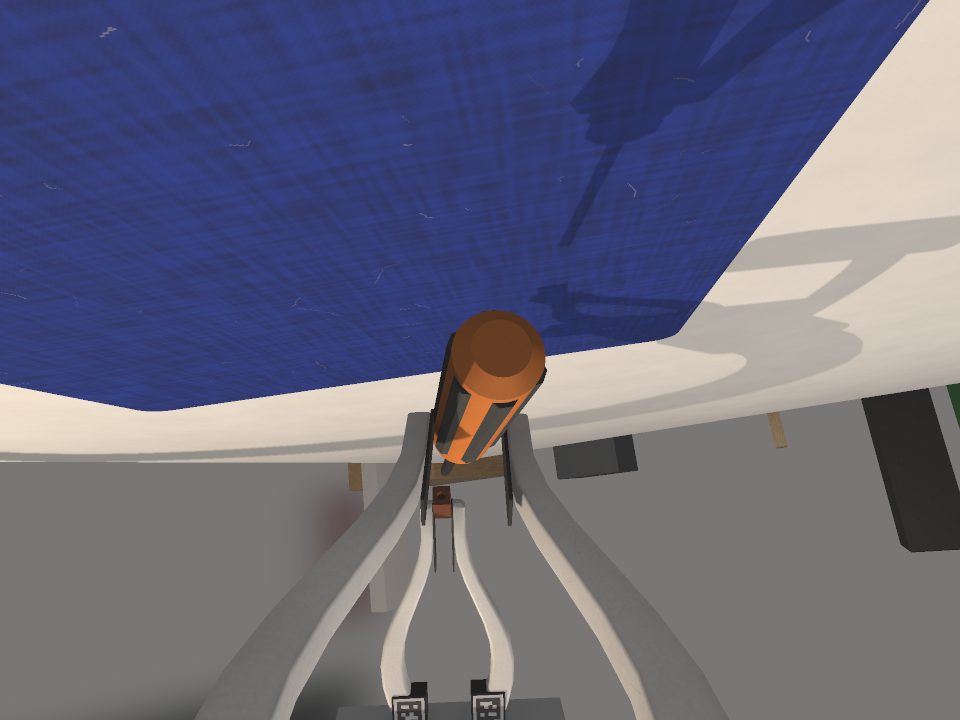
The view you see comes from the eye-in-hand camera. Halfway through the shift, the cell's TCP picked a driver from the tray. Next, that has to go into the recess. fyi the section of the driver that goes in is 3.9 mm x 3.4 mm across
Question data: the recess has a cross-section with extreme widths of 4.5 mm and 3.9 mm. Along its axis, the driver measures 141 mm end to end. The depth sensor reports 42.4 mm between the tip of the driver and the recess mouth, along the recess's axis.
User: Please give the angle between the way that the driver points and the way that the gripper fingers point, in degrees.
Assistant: 47°
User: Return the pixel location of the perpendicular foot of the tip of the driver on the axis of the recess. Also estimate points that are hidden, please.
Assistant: [436, 463]
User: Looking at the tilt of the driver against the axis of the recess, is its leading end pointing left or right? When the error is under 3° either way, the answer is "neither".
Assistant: Left
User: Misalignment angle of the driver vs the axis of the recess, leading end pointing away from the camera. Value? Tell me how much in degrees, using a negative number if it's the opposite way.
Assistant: 11
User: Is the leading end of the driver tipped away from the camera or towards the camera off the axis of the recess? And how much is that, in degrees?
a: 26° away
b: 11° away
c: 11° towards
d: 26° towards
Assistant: b
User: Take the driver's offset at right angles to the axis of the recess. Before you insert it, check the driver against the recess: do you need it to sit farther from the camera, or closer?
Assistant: Farther
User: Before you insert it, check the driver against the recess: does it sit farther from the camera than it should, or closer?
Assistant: Closer
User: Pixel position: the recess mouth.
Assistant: [441, 495]
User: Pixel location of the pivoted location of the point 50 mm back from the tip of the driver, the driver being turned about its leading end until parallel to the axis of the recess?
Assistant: [439, 419]
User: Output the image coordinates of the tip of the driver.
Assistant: [445, 471]
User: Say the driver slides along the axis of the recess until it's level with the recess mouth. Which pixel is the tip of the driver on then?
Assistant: [448, 502]
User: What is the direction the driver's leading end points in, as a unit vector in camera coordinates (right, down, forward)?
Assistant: [-0.12, 0.32, 0.94]
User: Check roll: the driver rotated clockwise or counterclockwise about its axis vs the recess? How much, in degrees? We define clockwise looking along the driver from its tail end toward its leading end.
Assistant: Can't tell exactly from this view: probably between 20° clockwise and 8° counterclockwise. A closer look or another angle would help.
